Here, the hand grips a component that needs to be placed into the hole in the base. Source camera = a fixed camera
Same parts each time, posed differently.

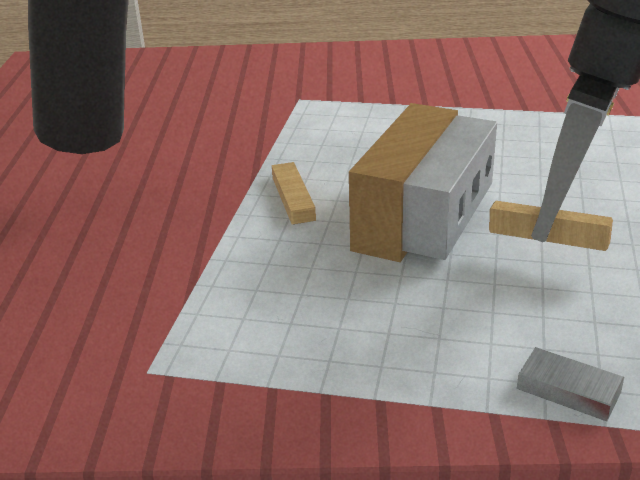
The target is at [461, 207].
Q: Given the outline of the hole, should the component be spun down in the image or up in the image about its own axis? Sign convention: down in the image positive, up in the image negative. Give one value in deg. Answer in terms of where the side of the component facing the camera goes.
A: +1.6
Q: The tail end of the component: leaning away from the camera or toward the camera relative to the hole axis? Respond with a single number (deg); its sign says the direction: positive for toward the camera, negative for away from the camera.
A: +1.7
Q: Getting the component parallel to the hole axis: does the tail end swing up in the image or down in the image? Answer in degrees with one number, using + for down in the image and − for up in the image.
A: +2.4
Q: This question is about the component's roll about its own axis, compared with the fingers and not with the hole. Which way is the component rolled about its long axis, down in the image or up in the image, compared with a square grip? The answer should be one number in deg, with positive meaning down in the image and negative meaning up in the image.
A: -1.5
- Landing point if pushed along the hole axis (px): [461, 210]
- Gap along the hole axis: 21.2 mm

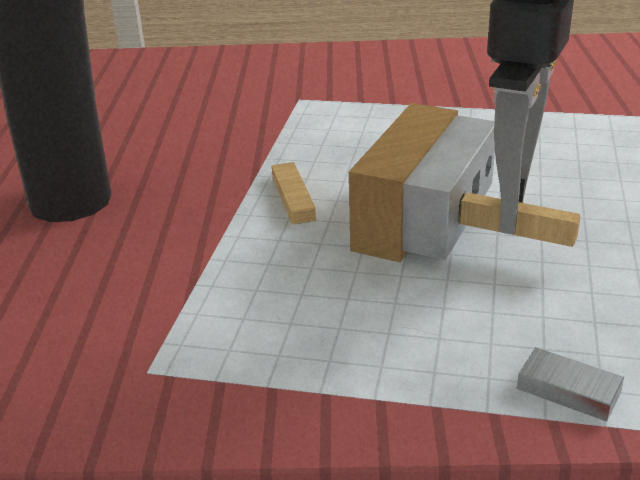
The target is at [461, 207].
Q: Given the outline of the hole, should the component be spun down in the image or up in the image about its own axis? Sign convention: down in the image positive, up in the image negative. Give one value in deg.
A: 0.0
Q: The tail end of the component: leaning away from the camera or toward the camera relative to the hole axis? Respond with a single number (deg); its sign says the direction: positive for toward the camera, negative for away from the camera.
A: 0.0
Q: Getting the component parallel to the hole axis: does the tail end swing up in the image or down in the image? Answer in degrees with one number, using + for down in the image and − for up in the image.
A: 0.0
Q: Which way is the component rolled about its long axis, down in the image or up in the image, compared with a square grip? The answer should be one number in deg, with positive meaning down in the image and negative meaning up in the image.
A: 0.0
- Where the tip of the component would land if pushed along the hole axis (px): [461, 207]
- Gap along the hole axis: 0.1 mm

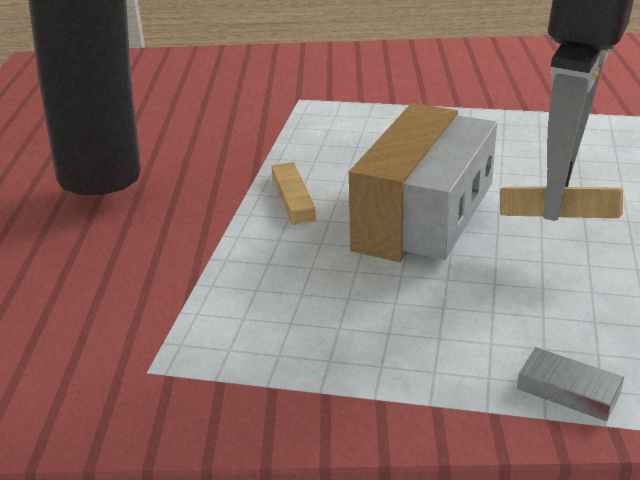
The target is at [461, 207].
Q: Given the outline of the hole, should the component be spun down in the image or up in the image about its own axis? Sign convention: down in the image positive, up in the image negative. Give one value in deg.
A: +20.9
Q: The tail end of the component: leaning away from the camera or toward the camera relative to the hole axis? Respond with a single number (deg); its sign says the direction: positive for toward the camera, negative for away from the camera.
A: +5.5
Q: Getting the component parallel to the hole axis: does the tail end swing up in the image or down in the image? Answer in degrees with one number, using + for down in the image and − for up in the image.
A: +9.4
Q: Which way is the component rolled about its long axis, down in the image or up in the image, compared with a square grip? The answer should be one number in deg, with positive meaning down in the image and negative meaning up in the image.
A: -20.9
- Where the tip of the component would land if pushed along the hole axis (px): [467, 194]
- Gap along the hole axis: 25.1 mm

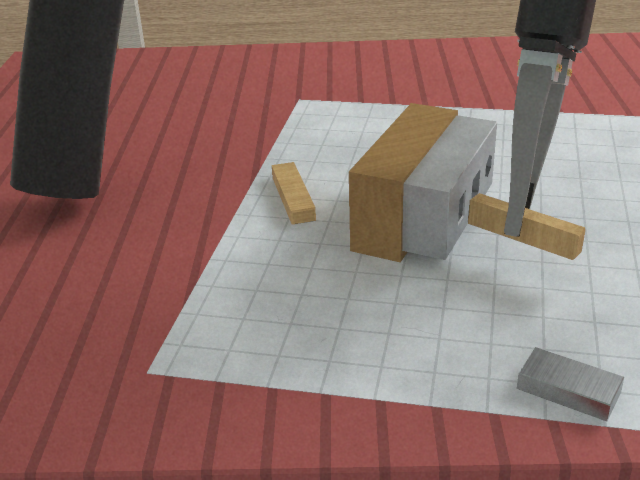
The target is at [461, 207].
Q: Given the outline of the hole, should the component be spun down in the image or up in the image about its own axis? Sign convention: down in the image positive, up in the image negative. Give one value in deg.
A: +2.6
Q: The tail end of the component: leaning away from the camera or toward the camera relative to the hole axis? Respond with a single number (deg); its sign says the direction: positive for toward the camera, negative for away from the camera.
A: +11.1
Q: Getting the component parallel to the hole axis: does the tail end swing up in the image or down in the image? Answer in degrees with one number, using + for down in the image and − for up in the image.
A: -7.0
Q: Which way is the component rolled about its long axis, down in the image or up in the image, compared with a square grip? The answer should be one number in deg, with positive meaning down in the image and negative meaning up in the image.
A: +21.8
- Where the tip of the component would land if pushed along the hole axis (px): [461, 205]
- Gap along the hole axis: 7.5 mm

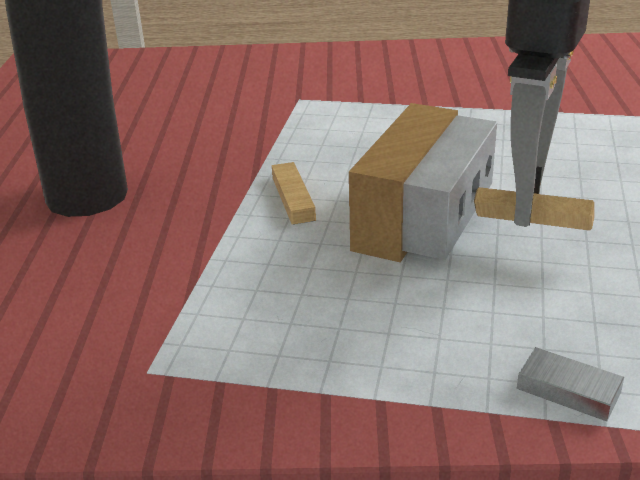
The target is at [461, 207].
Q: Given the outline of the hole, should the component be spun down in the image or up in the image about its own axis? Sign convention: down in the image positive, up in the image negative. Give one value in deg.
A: -28.1
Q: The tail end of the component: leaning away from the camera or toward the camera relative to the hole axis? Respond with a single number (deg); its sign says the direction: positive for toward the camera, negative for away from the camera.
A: -0.1
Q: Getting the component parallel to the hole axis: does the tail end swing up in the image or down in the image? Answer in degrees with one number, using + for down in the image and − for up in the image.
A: +3.9
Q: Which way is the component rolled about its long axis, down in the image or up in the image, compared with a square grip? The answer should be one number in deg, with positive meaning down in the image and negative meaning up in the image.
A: +28.1
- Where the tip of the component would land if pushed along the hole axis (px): [466, 199]
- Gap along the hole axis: 7.5 mm

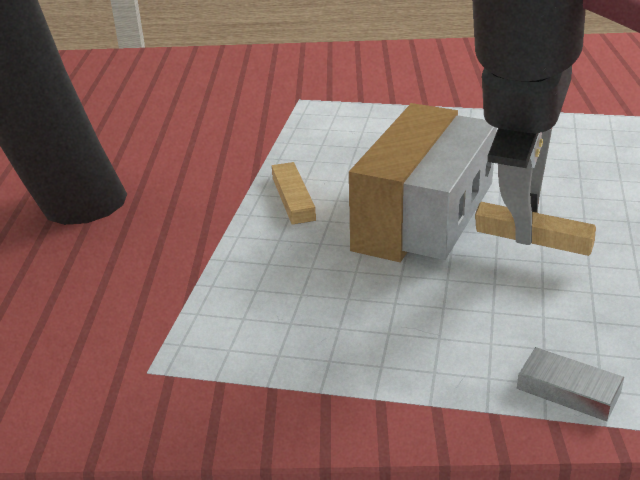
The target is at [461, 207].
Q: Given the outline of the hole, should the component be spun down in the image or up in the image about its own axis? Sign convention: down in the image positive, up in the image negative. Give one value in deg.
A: -20.9
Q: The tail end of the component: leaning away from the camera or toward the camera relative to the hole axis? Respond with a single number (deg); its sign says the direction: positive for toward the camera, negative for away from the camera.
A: +0.7
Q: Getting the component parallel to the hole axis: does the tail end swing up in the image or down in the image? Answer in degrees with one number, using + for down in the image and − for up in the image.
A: -0.6
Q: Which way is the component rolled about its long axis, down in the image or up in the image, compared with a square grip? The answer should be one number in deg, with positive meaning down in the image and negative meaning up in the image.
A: 0.0
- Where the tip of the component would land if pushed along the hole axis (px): [461, 213]
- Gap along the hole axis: 11.3 mm

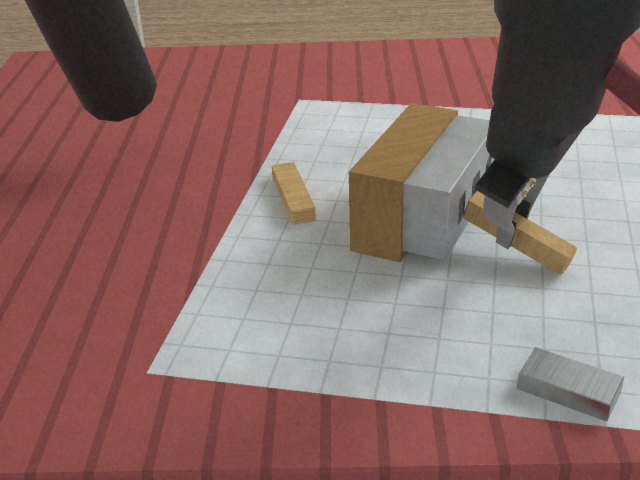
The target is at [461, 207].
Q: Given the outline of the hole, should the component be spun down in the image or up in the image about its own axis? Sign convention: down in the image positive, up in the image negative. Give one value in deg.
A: -12.1
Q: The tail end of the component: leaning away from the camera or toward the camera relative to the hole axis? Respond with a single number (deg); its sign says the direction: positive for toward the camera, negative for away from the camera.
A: -0.3
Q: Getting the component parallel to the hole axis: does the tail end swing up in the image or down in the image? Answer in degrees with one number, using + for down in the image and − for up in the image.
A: -18.7
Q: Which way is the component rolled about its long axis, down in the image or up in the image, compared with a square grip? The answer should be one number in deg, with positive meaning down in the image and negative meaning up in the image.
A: -16.3
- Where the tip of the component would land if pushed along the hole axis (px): [465, 203]
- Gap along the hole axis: 3.2 mm

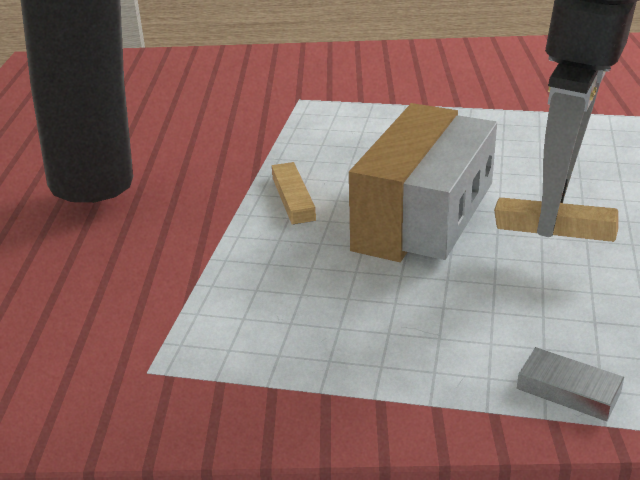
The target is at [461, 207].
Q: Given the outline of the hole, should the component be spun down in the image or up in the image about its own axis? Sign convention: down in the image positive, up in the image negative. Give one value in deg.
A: -16.6
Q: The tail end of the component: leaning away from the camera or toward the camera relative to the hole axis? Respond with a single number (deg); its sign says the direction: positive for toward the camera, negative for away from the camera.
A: +2.7
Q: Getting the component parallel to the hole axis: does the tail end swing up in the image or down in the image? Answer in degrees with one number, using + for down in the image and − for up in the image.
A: +5.1
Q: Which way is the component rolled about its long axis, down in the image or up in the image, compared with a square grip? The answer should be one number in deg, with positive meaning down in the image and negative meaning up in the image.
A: +16.6
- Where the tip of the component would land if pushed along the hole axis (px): [463, 206]
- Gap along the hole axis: 24.4 mm
